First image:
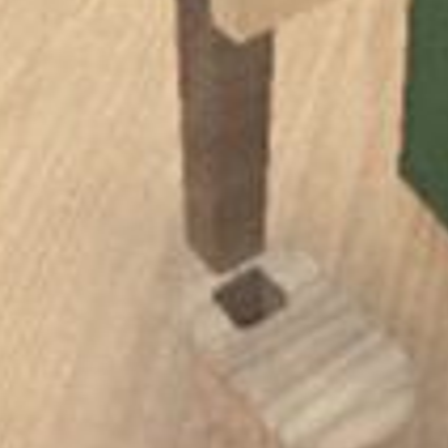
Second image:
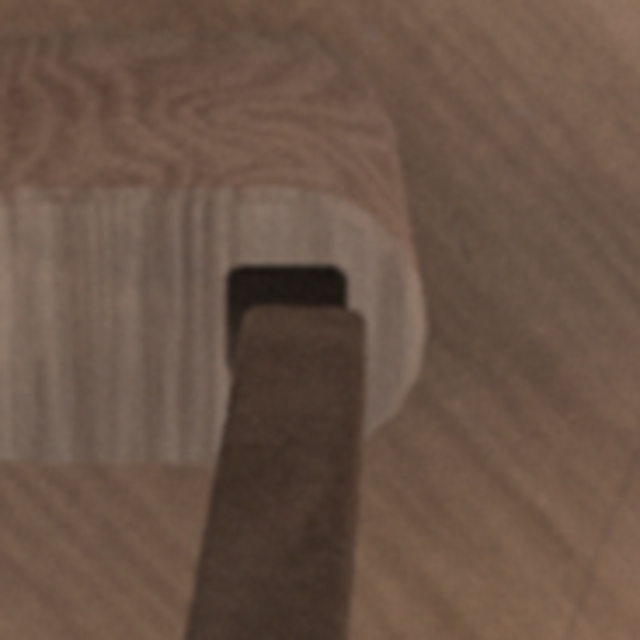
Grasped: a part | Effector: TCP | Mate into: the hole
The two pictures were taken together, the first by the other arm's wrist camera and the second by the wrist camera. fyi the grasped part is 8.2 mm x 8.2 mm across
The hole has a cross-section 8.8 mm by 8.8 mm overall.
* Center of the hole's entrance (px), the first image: (250, 296)
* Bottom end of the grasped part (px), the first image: (225, 244)
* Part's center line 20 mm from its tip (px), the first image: (225, 135)
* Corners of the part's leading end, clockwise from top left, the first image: (181, 237), (232, 210), (268, 250), (216, 279)
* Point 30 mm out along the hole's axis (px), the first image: (235, 137)
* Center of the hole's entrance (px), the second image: (285, 323)
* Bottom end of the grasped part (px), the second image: (304, 363)
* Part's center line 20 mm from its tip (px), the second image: (284, 521)
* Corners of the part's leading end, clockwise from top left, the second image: (242, 305), (367, 309), (366, 421), (242, 417)
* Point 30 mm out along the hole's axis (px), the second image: (294, 533)
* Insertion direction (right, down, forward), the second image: [0.00, -0.28, 0.96]
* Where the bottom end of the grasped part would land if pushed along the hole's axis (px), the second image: (300, 291)
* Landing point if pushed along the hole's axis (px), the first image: (231, 300)

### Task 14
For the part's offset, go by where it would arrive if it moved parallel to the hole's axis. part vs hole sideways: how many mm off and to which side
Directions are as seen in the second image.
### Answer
1.2 mm, right

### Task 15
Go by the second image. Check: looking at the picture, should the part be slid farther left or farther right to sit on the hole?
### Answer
Farther left

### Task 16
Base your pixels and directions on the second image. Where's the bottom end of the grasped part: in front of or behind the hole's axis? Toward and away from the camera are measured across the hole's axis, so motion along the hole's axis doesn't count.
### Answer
In front

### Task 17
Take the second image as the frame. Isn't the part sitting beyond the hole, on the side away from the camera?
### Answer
No

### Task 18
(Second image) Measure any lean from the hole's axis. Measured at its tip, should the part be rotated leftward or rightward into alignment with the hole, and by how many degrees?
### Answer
Leftward, 5°

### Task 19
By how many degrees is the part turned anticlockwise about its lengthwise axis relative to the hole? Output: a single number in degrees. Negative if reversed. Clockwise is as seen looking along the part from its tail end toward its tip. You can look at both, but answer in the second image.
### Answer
0
